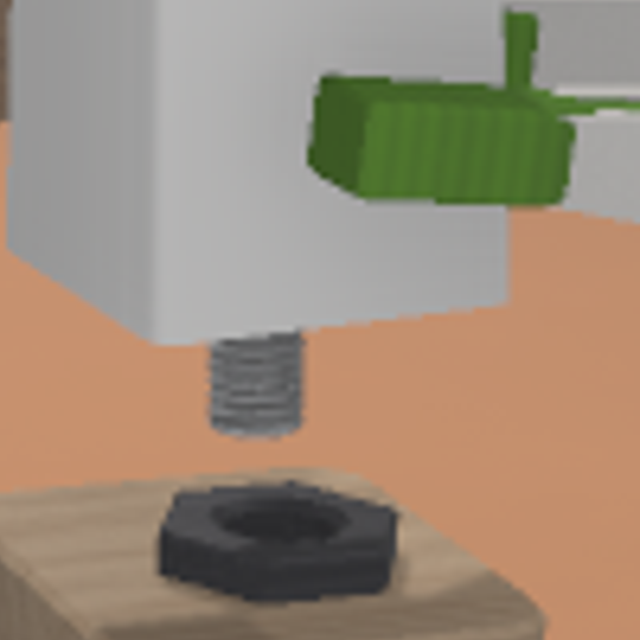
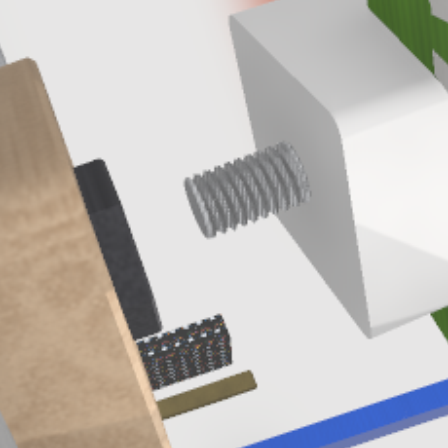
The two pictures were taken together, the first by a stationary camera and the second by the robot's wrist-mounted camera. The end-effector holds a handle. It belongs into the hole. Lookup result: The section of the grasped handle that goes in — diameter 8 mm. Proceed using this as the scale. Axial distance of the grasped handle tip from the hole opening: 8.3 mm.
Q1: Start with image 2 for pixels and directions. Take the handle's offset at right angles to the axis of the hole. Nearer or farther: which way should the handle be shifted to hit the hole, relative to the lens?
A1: Nearer
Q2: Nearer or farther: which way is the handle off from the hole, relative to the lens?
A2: Farther
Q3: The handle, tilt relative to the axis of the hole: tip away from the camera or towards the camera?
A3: towards
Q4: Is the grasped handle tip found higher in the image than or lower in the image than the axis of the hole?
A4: higher
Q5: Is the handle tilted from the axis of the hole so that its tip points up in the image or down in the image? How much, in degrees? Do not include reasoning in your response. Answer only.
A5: 1 degree down
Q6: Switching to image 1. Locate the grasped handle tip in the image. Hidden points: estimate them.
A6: [256, 424]
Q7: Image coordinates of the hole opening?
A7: [280, 519]
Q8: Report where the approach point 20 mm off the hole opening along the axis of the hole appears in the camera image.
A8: [291, 280]
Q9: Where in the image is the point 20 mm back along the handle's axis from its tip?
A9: [255, 180]
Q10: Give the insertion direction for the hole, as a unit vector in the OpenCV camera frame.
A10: [-0.09, 0.93, 0.36]
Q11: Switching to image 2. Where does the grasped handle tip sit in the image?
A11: [195, 209]
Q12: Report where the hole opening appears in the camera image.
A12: [133, 244]
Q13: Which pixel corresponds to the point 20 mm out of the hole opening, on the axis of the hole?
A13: [299, 186]
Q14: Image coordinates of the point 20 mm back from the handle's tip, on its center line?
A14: [356, 149]
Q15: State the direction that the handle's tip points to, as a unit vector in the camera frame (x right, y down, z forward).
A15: [-0.94, 0.35, 0.01]
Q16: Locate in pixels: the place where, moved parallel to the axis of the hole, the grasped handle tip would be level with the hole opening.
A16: [129, 232]
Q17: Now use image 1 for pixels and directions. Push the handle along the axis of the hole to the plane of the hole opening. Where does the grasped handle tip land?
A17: [252, 521]
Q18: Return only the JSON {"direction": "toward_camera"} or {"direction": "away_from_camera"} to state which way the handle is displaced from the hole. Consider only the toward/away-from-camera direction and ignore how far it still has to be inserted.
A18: {"direction": "toward_camera"}
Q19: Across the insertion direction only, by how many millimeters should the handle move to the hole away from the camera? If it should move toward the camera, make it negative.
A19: +1.1 mm
